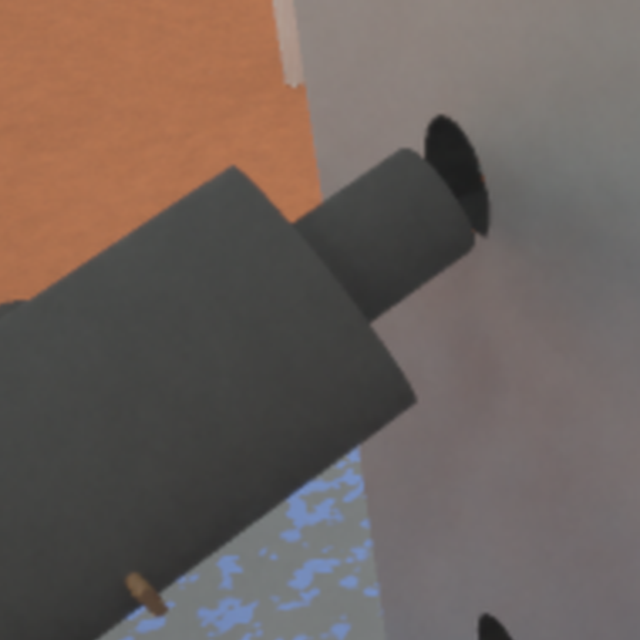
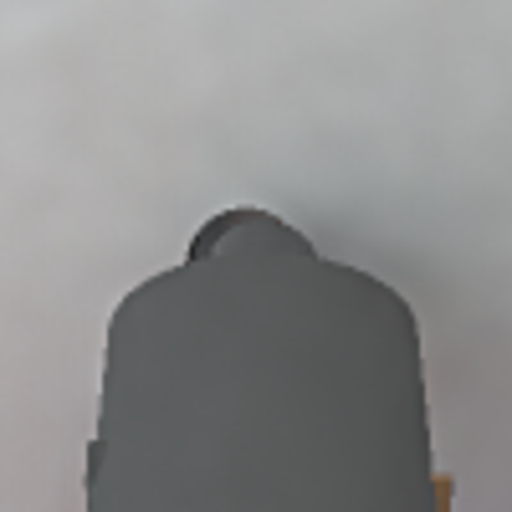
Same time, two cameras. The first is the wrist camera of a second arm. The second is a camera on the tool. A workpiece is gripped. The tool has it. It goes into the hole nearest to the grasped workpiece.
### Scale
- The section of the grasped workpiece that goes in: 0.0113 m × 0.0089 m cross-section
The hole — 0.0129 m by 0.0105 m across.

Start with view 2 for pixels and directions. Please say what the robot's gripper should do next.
Tilt the workpiece's back end 7° to the left and 20° toward the top of the picture, pivoting on its tip. Twist it 24° anticlockwise, as seen from its back end. Move the workpiece 2 mm to the left and 1 mm toward the bottom of the picture. Then guide it straight in.
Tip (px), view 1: x=439, y=197
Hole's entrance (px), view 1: x=456, y=182
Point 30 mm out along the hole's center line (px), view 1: x=139, y=273
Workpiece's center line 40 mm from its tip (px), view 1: x=57, y=465
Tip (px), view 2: x=263, y=268
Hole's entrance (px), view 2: x=247, y=271
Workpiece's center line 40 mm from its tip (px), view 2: x=263, y=501
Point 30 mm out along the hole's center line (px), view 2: x=200, y=330
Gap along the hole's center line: 3 mm
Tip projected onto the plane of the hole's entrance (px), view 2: x=266, y=263
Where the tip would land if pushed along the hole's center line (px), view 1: x=467, y=189

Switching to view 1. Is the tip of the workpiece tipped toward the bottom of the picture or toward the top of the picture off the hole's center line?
Up

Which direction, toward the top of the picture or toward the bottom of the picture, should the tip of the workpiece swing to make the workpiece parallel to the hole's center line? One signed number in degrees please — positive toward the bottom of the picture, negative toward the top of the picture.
18
